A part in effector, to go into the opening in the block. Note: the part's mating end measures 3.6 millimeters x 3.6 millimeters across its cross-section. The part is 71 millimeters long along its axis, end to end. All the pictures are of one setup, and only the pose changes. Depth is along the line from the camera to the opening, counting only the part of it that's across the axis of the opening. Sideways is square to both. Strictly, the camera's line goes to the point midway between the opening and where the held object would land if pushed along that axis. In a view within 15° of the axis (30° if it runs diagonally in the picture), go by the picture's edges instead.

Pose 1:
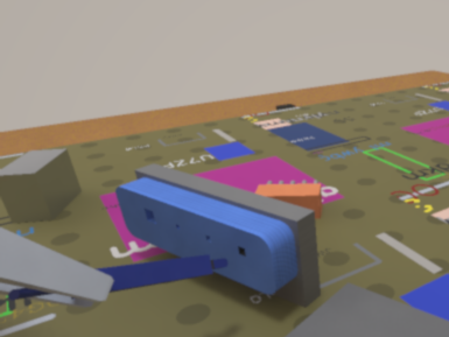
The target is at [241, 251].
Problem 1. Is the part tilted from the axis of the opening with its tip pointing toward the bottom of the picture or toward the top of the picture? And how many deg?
18 deg down
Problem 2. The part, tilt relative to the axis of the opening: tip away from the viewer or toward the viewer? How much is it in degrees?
11 deg away
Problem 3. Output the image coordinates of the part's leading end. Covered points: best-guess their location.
[226, 262]
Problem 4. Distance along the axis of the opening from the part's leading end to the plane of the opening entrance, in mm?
11.7 mm

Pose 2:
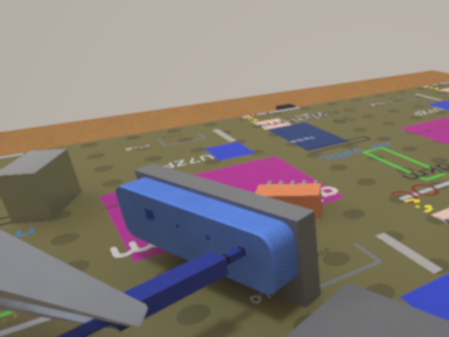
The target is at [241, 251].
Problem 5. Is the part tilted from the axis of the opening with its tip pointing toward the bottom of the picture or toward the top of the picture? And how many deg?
4 deg down
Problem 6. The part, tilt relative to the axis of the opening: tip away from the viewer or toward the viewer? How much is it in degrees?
5 deg toward
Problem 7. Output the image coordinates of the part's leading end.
[242, 251]
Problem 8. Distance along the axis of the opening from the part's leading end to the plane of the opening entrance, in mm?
0.8 mm

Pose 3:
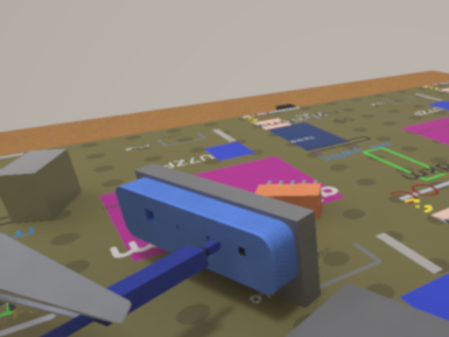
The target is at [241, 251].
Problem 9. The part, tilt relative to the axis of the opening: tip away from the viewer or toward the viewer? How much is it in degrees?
3 deg away
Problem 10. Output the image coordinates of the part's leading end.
[219, 243]
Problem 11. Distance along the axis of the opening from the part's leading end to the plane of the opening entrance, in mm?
4.1 mm

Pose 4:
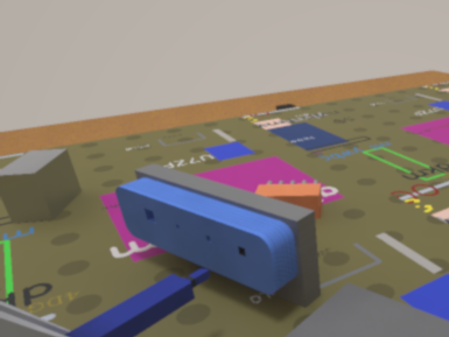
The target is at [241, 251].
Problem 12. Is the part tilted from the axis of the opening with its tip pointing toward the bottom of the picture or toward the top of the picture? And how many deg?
0 deg
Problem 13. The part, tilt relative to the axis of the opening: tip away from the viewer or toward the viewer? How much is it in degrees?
0 deg
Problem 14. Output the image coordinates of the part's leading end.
[208, 271]
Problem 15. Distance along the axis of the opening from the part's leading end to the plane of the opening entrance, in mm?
18.2 mm

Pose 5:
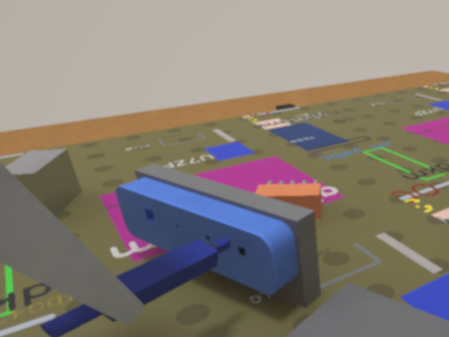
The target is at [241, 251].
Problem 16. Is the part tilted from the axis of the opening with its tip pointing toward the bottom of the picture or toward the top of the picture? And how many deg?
2 deg down
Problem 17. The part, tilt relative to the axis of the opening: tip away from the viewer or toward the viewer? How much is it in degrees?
7 deg away
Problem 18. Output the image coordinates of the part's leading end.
[228, 241]
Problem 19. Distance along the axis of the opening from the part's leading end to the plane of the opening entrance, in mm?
4.7 mm
